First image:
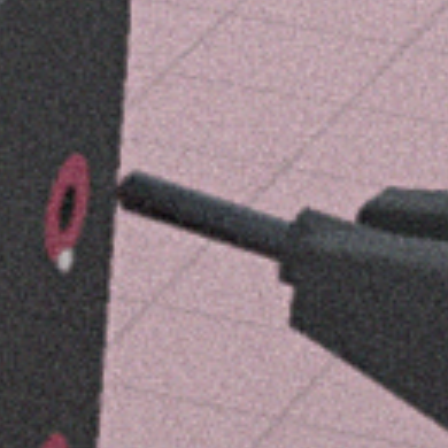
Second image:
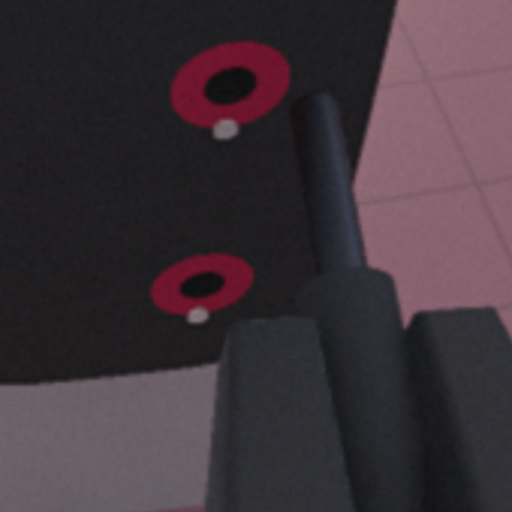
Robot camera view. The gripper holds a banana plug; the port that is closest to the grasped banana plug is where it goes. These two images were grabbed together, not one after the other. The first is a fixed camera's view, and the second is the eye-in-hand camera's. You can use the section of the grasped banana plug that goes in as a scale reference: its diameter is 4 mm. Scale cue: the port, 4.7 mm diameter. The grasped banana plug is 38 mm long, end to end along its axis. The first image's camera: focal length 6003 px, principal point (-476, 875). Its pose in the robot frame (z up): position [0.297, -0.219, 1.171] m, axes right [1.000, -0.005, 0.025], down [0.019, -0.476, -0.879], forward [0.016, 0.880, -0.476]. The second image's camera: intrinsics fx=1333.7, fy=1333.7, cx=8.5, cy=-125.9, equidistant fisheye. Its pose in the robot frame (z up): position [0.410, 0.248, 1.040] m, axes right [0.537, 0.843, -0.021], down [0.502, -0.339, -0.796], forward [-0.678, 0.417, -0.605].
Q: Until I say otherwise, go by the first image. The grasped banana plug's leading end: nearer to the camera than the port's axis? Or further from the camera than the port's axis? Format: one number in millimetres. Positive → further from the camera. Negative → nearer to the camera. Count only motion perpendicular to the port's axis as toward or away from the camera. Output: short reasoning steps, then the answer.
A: The first image: tip at (123, 188), port at (66, 207)
The second image: tip at (311, 102), port at (230, 86)
Let g be the gap along the axis, d the offset away from the first image's camera, and s the offset downward in the first image
s ≈ -2.8 mm
In the first image it looks 4.8 mm out along the axis: 0.94 g + 0.33 d = 4.8
In the second image it looks 6.0 mm across the axis (right is positive): 0.77 d - 0.64 s = 6.0
Solving: g = 3.2 mm, d = 5.5 mm
Answer: +5.5
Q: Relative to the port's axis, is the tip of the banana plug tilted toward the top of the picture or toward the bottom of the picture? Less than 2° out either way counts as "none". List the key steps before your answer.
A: Tip at (123, 188)
10 mm back along its center line: (218, 220)
If it were straight, that would be at (223, 208)
The difference has a component of 12.0 px toward the bottom of the picture
At about 10.83 px/mm, that's 12.0 / 10.83 = 1.1 mm
Its tail end leans asin(1.1 / 10) = 6° that way, so its tip points toward the top of the picture
Answer: Up
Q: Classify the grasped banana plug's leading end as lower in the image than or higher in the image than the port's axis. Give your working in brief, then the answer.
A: Tip at (123, 188), port at (66, 207)
Gap along the axis ≈ 3.2 mm
Pushed straight in, it lands at (92, 181)
Its miss has a component of 30.7 px toward the top of the picture
Scale that way ≈ 10.77 px/mm
Offset = 30.7 / 10.77 = 2.9 mm
Answer: Higher
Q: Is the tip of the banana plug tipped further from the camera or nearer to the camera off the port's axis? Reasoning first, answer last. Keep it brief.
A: If it were straight, the banana plug would be seen about 71° from end-on
It's seen about 68° from end-on
Its tail end leans 71 - 68 = 3° nearer to the camera, so its tip points further from the camera
Answer: Further
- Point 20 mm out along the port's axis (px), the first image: (268, 249)
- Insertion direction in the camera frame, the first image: [-0.89, -0.23, 0.39]
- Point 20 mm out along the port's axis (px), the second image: (286, 281)
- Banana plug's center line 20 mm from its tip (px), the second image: (349, 316)
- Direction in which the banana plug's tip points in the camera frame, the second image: [0.00, -0.67, 0.74]
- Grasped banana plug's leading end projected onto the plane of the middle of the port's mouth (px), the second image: (301, 74)
